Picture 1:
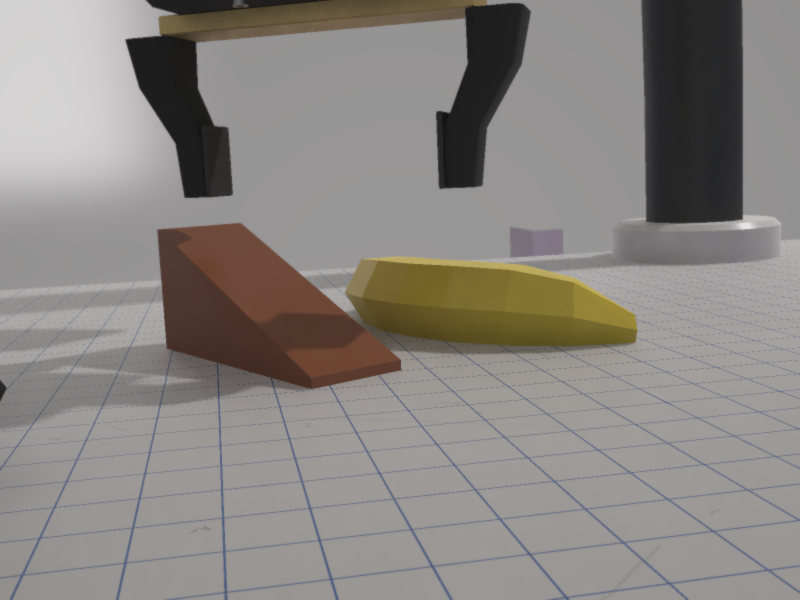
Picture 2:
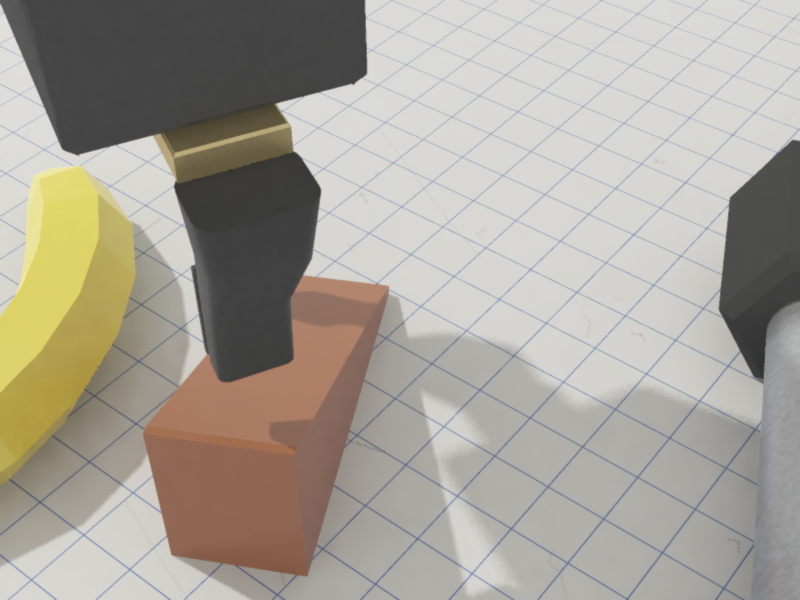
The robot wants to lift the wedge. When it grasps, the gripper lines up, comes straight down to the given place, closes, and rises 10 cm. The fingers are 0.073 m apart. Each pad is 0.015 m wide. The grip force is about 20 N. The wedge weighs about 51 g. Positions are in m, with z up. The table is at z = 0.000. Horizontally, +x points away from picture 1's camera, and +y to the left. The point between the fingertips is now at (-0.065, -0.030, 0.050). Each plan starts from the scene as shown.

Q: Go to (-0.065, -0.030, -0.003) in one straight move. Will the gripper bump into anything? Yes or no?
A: Yes

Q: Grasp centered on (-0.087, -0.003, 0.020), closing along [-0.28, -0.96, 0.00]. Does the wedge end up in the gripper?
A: No.

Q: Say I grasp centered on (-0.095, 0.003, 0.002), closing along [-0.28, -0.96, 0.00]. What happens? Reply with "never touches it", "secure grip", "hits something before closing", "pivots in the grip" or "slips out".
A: hits something before closing
